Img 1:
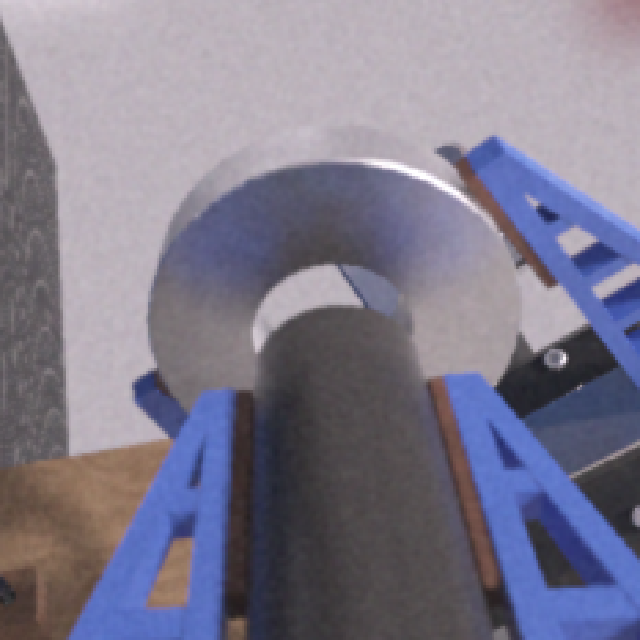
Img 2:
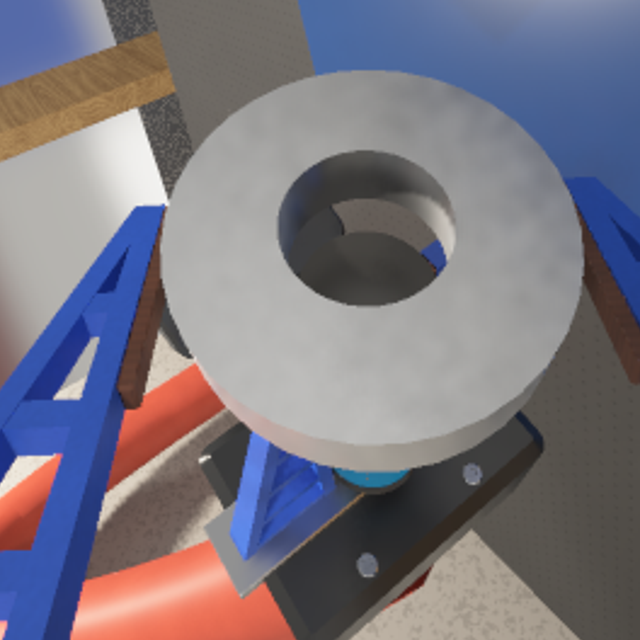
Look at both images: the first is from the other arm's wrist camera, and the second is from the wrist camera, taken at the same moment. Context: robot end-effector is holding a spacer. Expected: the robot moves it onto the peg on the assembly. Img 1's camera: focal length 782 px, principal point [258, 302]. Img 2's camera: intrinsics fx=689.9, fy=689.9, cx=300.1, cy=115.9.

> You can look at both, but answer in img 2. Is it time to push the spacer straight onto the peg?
Yes. It's lined up and straight, so guide it straight on.
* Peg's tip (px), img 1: [337, 374]
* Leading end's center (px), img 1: [332, 334]
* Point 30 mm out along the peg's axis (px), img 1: [325, 266]
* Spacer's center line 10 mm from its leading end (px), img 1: [328, 298]
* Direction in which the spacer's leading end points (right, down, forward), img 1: [-0.02, 0.54, -0.84]
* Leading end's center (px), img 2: [366, 266]
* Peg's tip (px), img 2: [367, 294]
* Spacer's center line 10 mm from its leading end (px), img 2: [365, 233]
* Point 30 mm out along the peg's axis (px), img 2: [364, 192]
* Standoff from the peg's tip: 10 mm
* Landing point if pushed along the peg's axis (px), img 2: [367, 294]
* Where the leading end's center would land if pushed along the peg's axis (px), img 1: [337, 374]
